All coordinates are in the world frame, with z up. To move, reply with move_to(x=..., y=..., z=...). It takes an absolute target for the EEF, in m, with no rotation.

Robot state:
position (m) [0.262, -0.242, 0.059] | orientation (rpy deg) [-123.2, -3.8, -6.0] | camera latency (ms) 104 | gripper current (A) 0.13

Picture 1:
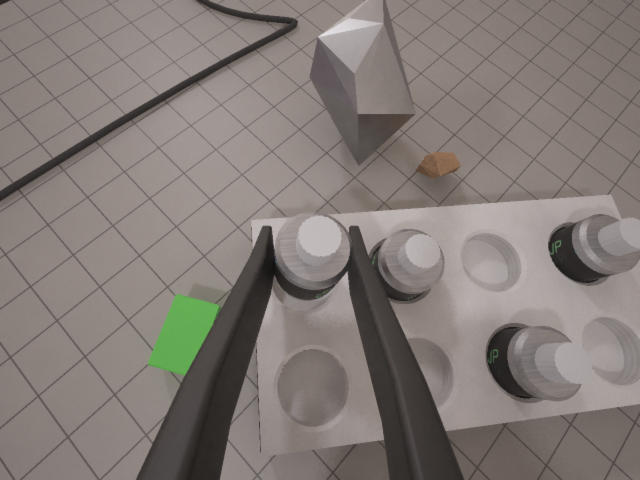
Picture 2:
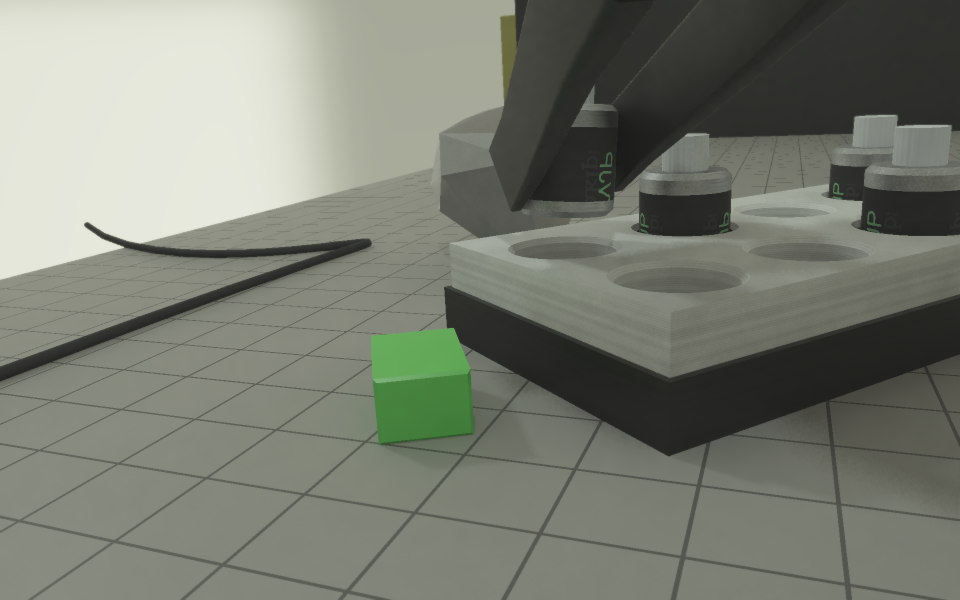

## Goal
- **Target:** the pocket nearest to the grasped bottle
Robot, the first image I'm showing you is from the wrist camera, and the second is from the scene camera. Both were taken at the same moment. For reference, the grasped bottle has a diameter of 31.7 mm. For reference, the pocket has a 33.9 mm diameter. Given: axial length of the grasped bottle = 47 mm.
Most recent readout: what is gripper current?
0.13 A
